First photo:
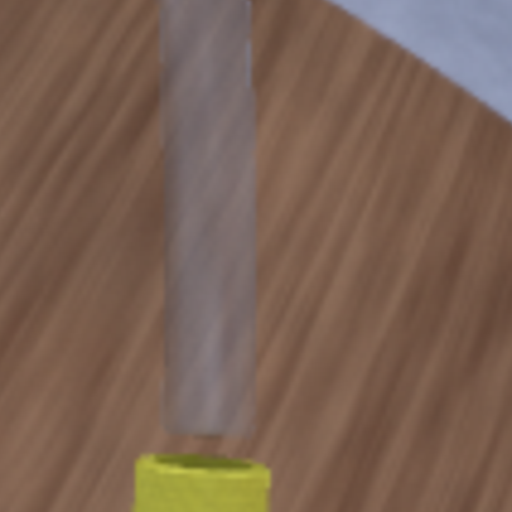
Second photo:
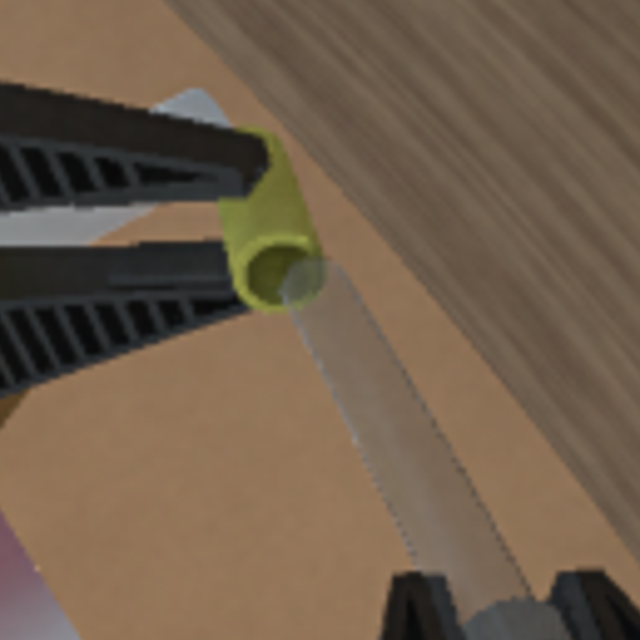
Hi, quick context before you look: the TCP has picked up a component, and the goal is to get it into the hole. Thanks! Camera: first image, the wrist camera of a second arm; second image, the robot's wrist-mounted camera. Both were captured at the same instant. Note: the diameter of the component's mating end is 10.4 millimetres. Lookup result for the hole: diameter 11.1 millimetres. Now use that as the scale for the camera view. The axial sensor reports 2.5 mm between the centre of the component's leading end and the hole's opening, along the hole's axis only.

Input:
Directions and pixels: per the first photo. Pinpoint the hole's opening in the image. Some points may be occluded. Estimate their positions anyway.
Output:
(203, 462)
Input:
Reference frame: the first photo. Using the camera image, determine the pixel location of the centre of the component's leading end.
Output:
(207, 436)
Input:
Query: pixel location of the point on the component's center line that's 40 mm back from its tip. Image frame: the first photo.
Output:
(206, 87)
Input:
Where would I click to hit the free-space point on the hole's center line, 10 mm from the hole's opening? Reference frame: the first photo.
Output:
(208, 369)
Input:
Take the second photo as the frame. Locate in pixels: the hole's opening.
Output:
(280, 274)
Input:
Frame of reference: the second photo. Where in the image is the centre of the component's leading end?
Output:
(312, 284)
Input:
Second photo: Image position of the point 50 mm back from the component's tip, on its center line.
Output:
(424, 486)
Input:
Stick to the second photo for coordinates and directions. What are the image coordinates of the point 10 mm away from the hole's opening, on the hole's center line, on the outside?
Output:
(290, 308)
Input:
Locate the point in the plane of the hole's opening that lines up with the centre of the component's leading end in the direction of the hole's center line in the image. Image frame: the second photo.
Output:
(310, 276)
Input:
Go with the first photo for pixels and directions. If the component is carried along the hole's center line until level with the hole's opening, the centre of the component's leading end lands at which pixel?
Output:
(206, 458)
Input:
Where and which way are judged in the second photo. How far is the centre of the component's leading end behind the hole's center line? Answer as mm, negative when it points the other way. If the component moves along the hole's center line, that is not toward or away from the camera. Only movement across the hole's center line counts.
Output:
+1.8
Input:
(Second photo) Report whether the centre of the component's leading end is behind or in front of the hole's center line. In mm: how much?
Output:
behind, 1.8 mm
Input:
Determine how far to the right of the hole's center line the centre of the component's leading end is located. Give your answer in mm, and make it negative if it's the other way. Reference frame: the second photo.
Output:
+4.2
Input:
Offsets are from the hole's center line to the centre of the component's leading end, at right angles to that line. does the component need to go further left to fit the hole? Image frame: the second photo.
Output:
yes
